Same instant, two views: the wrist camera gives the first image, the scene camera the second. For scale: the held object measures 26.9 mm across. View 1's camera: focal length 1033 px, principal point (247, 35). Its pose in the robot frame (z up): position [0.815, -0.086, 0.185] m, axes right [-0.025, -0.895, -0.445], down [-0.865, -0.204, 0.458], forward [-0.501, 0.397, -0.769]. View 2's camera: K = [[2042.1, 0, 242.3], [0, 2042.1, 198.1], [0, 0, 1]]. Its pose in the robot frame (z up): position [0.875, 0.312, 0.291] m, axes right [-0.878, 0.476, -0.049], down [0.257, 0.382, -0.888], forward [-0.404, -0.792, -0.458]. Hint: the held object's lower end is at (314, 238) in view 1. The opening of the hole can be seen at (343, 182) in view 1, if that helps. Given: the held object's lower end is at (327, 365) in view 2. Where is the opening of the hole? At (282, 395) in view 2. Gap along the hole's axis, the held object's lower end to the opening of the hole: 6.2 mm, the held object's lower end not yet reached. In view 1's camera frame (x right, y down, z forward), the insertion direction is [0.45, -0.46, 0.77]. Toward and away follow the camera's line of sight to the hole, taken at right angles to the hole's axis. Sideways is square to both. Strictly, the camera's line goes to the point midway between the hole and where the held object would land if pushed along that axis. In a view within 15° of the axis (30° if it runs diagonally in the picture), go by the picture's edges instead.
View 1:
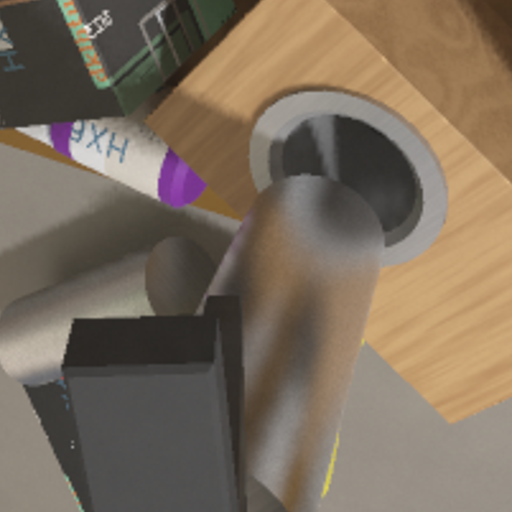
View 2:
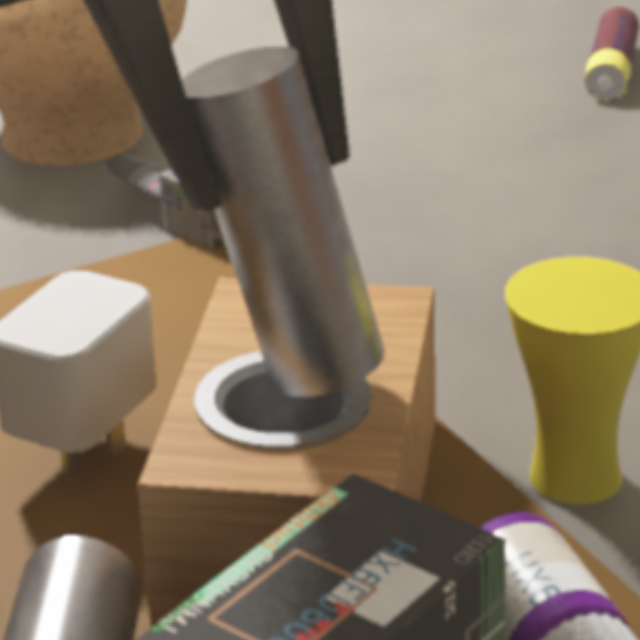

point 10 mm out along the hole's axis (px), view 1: (322, 213)
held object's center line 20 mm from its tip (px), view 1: (290, 299)
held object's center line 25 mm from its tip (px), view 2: (297, 267)
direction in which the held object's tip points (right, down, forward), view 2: [0.28, 0.89, 0.35]
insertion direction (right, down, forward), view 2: [0.05, 0.89, 0.46]
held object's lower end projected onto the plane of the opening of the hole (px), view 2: (328, 388)
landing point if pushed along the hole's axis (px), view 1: (326, 218)
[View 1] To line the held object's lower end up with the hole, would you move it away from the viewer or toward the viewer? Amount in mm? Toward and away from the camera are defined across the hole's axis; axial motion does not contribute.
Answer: toward, 10.4 mm
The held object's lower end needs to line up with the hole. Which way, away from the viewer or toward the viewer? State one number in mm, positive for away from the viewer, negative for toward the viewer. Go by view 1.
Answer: -10.4
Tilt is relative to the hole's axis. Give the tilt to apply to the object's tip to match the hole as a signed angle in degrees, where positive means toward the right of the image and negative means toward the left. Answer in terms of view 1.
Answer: +6.6°
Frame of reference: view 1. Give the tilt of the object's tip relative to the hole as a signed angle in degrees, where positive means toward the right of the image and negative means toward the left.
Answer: -6.6°
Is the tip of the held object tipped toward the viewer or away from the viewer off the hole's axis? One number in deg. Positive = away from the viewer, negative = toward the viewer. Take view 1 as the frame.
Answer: +13.1
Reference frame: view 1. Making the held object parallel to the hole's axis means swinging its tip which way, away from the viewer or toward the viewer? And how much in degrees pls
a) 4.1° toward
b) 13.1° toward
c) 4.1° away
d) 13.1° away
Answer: b
